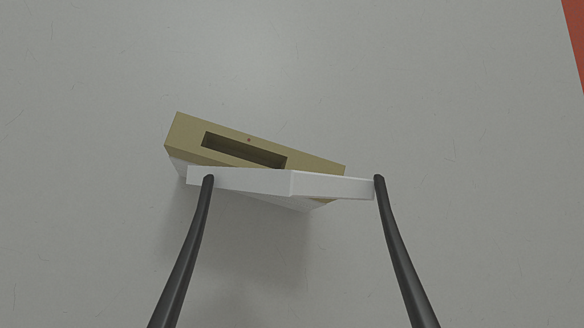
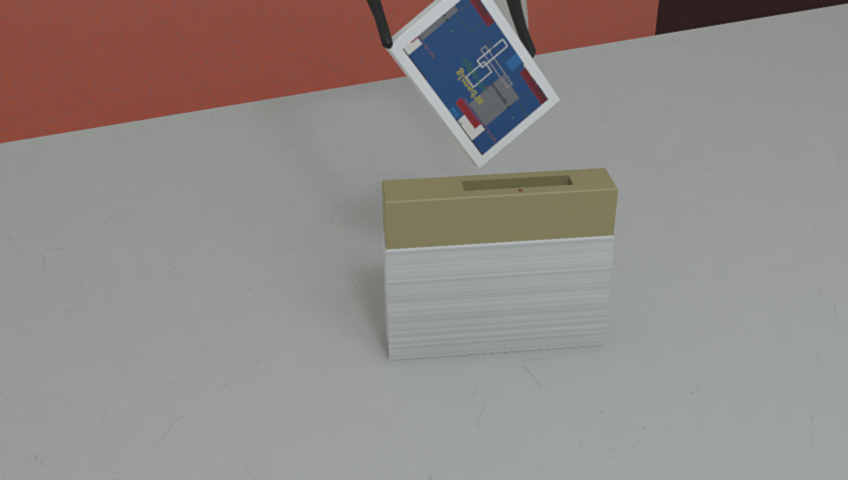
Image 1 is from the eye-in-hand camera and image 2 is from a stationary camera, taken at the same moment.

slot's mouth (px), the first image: (245, 151)
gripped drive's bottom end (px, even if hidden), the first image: (229, 178)
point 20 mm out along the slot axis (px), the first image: (247, 142)
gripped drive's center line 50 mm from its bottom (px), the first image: (293, 183)
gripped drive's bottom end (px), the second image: (517, 133)
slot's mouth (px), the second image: (517, 182)
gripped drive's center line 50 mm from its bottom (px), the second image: (459, 52)
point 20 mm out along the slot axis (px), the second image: (518, 144)
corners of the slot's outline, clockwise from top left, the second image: (461, 181), (568, 175), (573, 184), (464, 190)
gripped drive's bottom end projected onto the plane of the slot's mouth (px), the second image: (515, 162)
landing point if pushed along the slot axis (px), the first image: (229, 183)

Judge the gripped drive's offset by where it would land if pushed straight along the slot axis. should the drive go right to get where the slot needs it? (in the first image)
yes

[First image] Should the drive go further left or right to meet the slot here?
right

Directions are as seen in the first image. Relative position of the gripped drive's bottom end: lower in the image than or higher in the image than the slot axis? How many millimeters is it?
lower, 19.6 mm

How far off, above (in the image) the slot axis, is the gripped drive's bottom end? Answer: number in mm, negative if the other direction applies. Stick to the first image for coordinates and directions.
-19.6

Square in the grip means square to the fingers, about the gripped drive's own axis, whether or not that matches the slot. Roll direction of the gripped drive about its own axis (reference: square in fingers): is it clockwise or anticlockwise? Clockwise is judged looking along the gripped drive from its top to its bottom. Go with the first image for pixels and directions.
clockwise

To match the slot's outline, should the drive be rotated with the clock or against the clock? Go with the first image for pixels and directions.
with

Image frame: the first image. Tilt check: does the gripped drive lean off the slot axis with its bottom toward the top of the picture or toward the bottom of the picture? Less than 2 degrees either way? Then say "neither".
up

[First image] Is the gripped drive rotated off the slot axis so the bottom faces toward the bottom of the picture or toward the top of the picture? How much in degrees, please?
up, 10.5 degrees

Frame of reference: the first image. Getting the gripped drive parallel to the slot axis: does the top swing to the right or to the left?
left

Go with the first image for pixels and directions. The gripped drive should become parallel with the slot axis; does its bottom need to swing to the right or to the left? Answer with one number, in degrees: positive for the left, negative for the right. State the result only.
-32.2

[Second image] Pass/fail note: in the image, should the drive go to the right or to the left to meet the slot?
To the right

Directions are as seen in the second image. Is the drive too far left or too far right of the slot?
left
